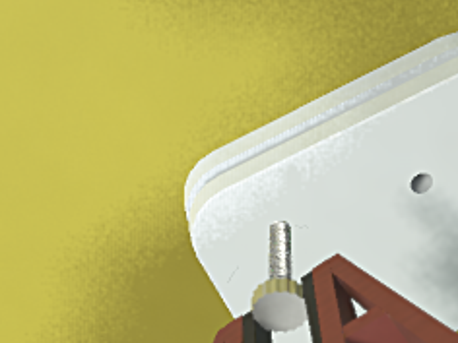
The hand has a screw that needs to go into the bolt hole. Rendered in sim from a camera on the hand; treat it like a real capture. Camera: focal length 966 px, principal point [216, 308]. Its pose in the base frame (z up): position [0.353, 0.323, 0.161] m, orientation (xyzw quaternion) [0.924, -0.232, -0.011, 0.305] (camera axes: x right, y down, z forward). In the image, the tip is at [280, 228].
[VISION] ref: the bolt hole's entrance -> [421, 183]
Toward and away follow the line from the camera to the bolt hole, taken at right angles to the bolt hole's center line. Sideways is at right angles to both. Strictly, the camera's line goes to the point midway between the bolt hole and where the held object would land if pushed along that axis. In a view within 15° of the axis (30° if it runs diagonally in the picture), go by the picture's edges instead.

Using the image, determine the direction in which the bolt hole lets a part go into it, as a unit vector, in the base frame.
[0.00, 0.00, -1.00]
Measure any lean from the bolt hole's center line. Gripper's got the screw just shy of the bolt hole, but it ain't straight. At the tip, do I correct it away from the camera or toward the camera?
Away
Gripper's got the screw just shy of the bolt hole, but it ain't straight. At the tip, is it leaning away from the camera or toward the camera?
Toward
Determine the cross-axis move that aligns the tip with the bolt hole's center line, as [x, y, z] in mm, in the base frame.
[22.8, -25.4, 0.0]
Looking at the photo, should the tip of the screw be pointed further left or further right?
It should be pointed further left.
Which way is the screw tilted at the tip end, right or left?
Right
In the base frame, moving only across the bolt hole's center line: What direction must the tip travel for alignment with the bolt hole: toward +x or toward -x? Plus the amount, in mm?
+x, 22.8 mm
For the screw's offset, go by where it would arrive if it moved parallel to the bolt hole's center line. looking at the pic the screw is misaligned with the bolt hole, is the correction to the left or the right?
to the right
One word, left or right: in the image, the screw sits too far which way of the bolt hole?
left
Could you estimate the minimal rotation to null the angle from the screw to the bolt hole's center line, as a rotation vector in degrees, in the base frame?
[-5, 13, 0]
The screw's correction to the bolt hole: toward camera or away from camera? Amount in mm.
Away from camera, 26.1 mm.
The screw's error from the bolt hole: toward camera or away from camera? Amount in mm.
Toward camera, 26.1 mm.
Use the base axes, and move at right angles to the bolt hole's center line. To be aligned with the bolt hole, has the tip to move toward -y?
Yes
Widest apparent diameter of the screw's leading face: 22 px
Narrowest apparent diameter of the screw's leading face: 17 px
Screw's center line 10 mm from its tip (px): [280, 278]
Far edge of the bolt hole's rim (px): [425, 192]
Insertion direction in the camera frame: [-0.12, -0.57, 0.81]
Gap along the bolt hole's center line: 34.1 mm
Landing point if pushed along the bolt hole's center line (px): [243, 124]
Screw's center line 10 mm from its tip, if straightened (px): [293, 267]
